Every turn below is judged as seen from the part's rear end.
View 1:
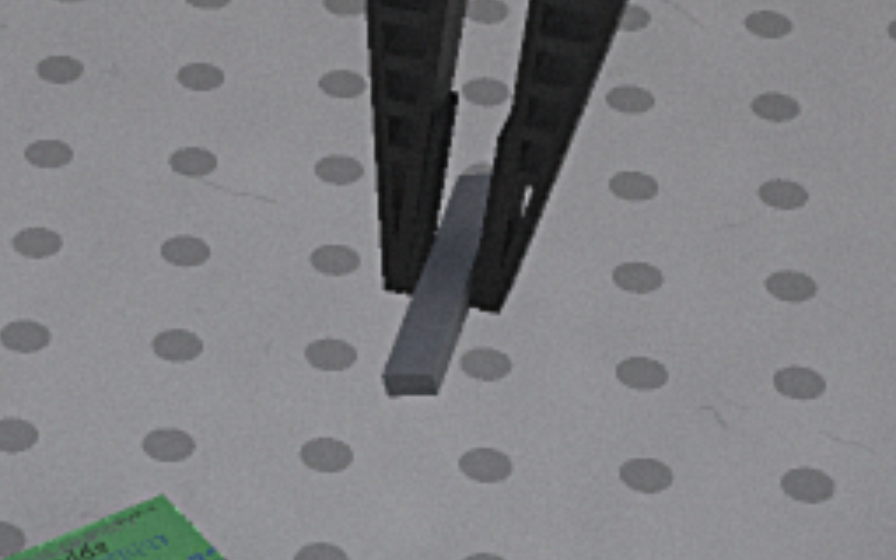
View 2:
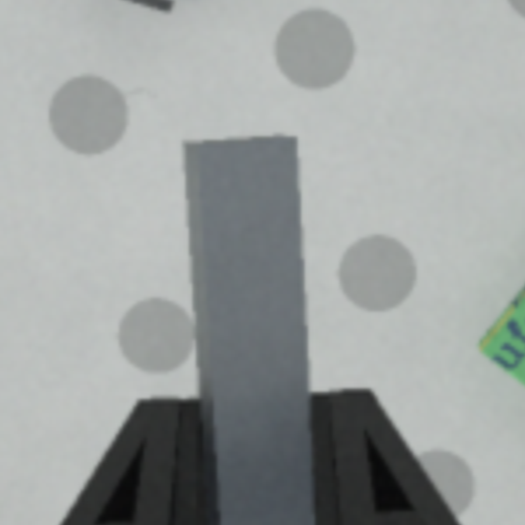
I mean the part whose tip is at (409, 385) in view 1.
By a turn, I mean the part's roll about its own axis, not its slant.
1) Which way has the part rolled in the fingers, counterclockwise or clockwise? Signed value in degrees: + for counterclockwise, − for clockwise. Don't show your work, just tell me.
-18
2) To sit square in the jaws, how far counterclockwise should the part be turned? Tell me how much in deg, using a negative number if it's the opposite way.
18
